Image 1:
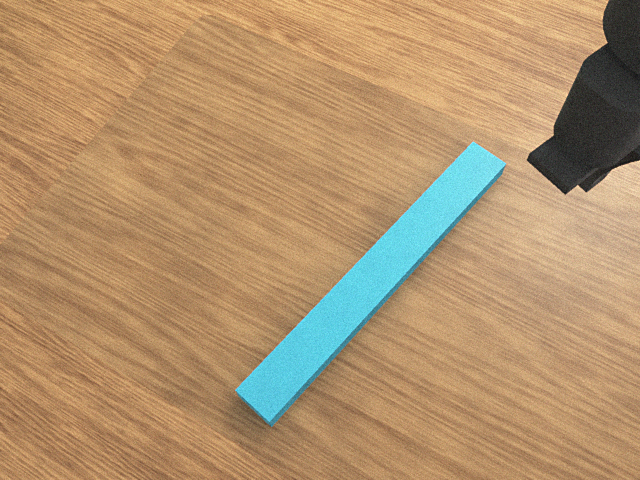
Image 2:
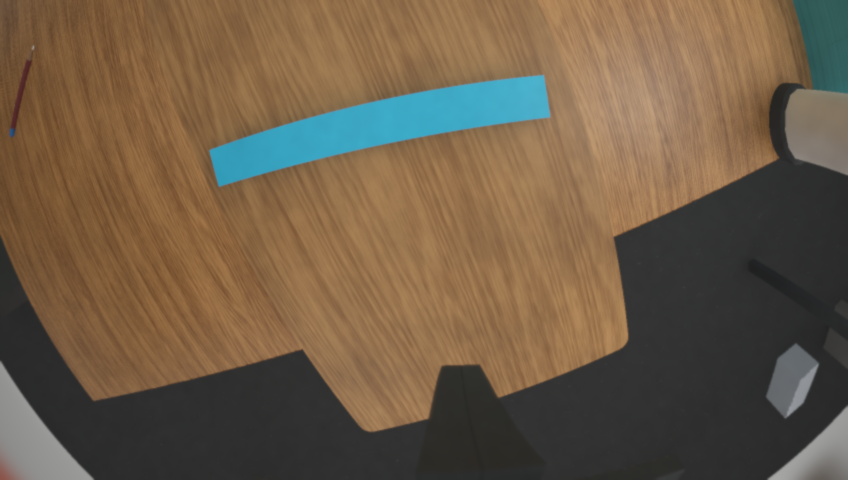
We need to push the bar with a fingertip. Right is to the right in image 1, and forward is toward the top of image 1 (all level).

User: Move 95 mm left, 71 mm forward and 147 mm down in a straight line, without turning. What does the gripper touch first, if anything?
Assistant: Nothing
